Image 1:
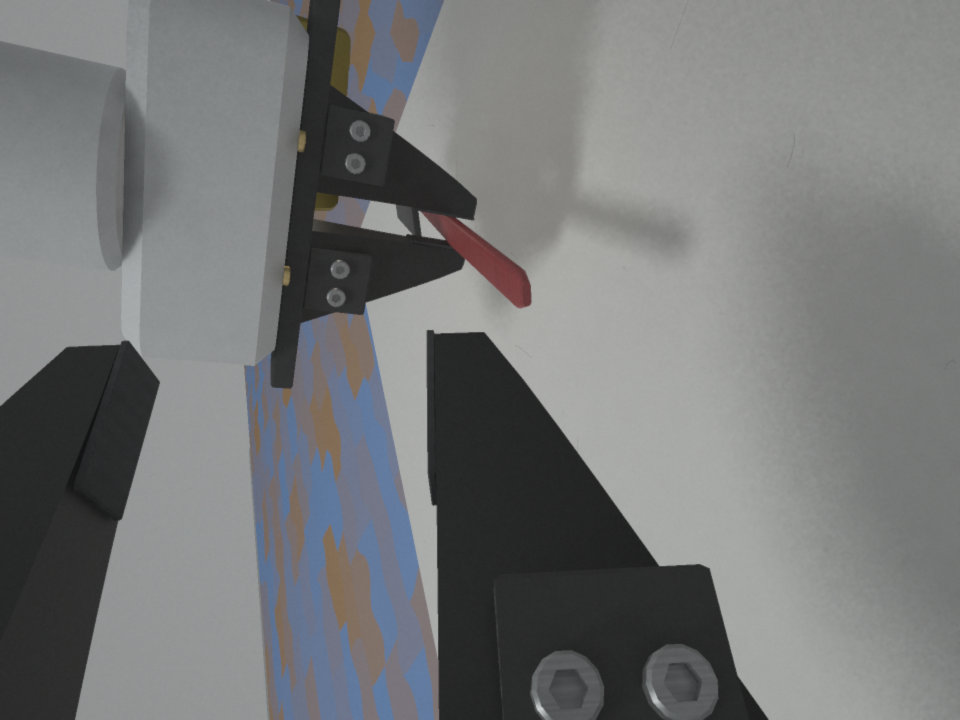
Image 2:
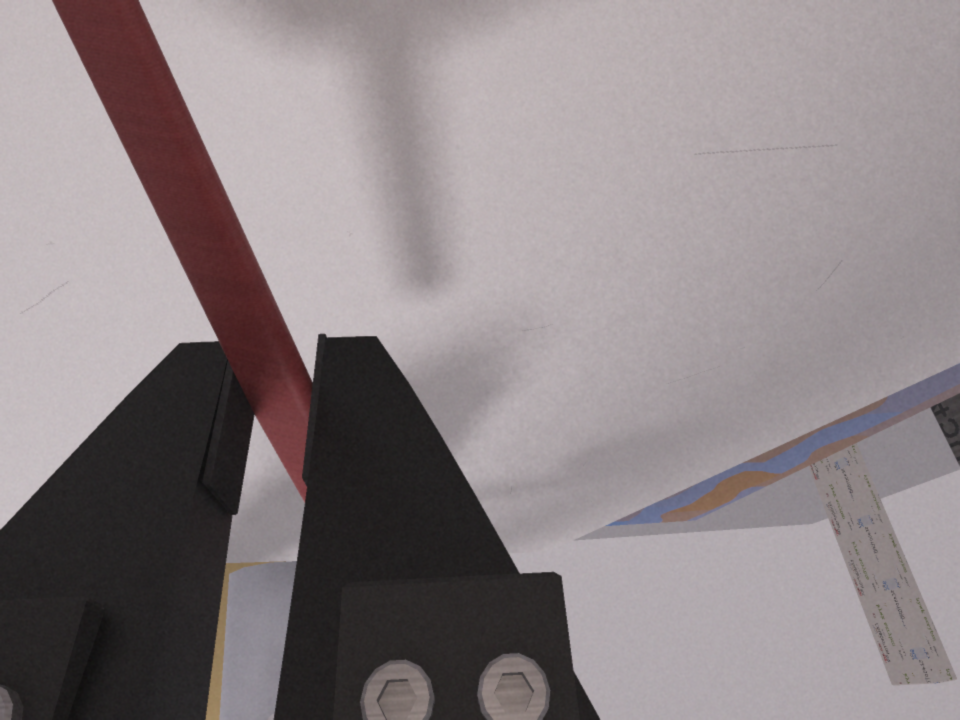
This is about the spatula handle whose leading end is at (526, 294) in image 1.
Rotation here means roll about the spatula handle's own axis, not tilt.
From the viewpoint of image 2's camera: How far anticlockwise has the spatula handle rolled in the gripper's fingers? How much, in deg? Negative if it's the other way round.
-18

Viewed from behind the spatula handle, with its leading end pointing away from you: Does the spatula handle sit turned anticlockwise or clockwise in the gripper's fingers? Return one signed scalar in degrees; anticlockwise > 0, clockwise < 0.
-18

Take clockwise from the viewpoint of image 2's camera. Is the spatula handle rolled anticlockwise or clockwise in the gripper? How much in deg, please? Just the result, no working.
clockwise, 18°

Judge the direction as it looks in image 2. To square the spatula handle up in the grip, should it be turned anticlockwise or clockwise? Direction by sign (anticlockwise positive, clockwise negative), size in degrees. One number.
+18
